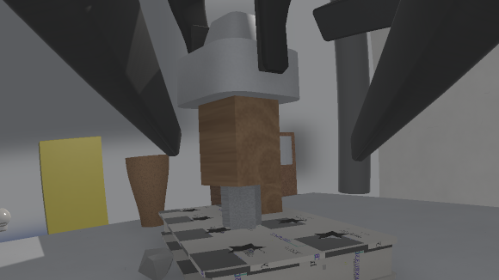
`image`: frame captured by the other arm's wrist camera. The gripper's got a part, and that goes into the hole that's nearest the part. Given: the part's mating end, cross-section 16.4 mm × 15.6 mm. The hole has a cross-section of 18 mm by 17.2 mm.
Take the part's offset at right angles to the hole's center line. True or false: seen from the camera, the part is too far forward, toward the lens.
True
